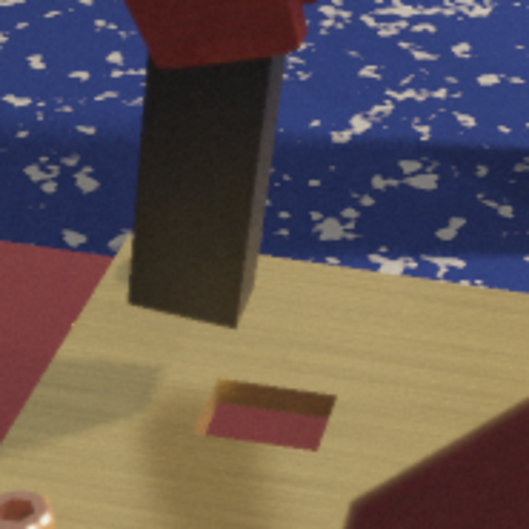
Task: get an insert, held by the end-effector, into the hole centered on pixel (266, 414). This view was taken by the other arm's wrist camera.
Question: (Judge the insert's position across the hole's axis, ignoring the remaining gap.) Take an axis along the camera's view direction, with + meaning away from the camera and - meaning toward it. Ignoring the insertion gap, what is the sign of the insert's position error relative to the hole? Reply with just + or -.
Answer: +
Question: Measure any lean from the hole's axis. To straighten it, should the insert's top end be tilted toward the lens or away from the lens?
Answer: Away from the lens, 2 degrees.
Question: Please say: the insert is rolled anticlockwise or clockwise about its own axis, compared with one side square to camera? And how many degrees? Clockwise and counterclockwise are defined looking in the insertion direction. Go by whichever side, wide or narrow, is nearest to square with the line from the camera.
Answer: clockwise, 11 degrees
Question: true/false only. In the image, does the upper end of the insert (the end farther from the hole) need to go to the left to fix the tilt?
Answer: true
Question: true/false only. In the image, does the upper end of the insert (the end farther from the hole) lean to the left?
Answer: false
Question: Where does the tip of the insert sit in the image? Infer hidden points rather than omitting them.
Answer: x=191, y=295
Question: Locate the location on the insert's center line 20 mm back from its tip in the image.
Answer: x=211, y=115
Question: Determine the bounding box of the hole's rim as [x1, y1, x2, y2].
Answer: [192, 377, 337, 451]
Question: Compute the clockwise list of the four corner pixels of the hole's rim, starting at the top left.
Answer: x=218, y=377, x=337, y=395, x=317, y=451, x=192, y=433
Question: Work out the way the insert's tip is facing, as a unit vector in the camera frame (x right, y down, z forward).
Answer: [-0.22, 0.75, 0.62]
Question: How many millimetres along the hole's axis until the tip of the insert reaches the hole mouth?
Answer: 7.5 mm
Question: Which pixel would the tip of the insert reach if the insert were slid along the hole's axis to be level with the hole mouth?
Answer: x=194, y=358
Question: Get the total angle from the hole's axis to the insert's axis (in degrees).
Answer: 7 degrees
